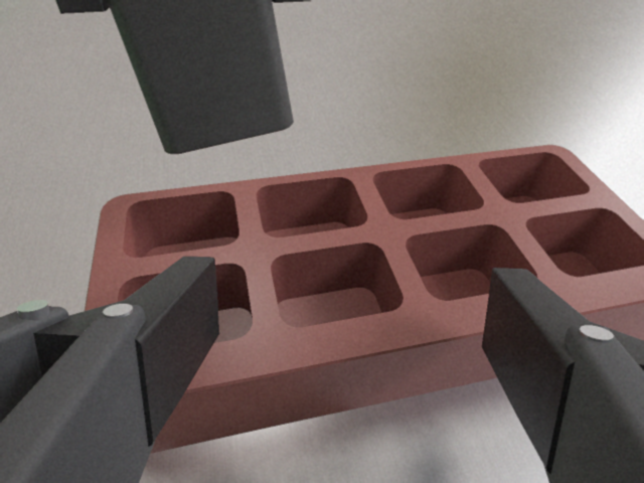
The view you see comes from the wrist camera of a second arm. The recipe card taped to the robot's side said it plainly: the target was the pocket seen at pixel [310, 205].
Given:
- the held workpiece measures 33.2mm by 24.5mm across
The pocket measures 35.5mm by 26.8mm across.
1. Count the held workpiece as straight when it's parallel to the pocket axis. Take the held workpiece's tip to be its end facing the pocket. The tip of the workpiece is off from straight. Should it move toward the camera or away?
away
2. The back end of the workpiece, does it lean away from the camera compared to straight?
Yes
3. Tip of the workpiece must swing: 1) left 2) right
1
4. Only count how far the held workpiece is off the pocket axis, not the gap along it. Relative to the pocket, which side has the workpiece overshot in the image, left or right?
Left
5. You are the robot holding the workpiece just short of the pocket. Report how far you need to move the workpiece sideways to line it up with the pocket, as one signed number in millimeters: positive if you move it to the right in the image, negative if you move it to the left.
+23.4 mm
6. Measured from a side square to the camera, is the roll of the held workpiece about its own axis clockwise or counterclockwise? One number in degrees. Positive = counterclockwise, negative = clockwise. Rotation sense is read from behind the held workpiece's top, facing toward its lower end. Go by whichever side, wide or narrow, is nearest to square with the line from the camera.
-1
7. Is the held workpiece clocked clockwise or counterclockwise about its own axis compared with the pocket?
Counterclockwise
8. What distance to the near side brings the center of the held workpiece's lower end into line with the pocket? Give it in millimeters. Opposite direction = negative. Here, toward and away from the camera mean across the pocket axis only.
-7.5
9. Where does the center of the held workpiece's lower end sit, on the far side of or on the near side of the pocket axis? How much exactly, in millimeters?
Near side, 7.5 mm
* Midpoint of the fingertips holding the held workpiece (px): (191, 1)
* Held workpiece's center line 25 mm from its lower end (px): (199, 23)
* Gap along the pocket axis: 36.5 mm
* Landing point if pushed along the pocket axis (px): (241, 223)
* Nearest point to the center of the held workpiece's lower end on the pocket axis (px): (312, 108)
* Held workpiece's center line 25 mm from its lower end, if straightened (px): (214, 27)
